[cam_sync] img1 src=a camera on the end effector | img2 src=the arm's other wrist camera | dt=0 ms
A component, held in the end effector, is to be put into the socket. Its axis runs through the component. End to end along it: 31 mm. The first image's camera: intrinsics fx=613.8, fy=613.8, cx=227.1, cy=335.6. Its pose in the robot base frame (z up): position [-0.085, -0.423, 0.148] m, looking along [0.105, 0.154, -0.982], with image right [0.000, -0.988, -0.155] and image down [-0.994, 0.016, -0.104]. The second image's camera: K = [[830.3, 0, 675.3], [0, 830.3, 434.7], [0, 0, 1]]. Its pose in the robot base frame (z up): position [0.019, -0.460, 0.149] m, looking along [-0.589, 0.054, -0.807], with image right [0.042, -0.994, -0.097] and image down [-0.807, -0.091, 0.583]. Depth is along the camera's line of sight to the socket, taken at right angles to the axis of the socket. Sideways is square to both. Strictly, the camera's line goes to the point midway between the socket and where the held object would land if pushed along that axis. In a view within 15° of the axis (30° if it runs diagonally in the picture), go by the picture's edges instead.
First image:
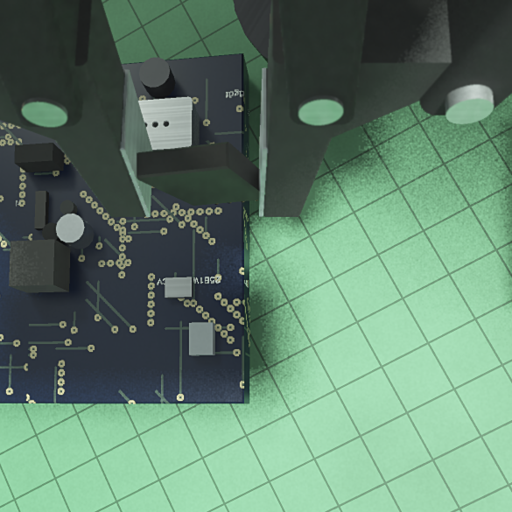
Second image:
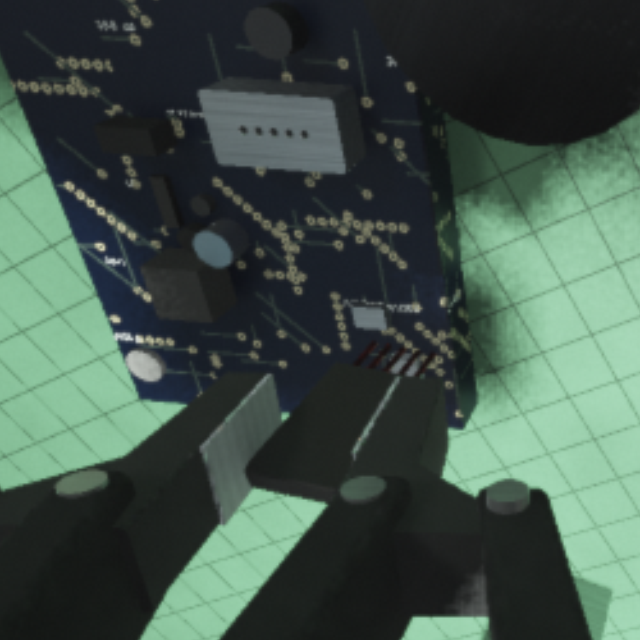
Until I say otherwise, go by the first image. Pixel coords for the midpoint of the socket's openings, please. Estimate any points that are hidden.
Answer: x=144, y=125
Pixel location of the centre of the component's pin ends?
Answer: x=242, y=199
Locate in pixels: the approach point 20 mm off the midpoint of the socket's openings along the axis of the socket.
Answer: x=114, y=79
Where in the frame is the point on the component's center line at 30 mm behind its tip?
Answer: x=182, y=161
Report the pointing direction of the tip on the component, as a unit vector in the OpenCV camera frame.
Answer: [0.30, -0.04, 0.95]
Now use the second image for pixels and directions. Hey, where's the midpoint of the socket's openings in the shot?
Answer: x=273, y=132
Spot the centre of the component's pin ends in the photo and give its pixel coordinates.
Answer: x=403, y=348
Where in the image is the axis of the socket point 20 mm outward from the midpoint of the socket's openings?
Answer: x=204, y=173
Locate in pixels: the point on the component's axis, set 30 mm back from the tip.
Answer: x=295, y=483
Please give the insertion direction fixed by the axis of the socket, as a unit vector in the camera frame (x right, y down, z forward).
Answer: [0.10, -0.58, 0.81]
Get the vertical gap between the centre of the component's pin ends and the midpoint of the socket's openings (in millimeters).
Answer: 20.8 mm
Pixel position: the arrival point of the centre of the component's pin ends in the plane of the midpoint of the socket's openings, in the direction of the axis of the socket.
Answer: x=446, y=290
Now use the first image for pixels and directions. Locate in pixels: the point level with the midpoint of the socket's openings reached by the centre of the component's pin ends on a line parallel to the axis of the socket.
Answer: x=255, y=230
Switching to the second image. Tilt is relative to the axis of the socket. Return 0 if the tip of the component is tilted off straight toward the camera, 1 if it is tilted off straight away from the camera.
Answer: 0
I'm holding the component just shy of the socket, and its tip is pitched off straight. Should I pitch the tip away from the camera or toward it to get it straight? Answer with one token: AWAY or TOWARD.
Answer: AWAY
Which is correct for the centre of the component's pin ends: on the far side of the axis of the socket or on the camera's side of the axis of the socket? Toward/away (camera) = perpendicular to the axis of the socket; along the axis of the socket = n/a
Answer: Camera's side
